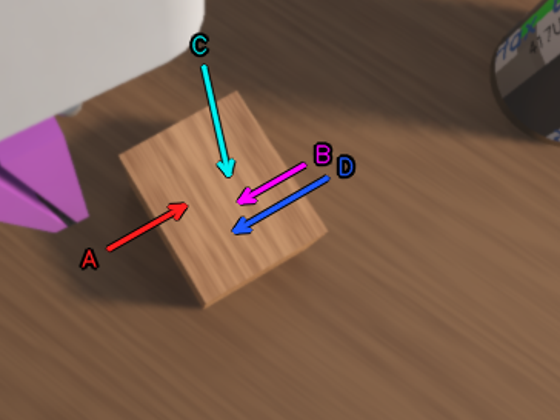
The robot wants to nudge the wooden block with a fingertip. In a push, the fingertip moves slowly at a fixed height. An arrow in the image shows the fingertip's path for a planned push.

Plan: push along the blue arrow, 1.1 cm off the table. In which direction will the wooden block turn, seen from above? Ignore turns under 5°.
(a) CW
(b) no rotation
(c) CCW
a
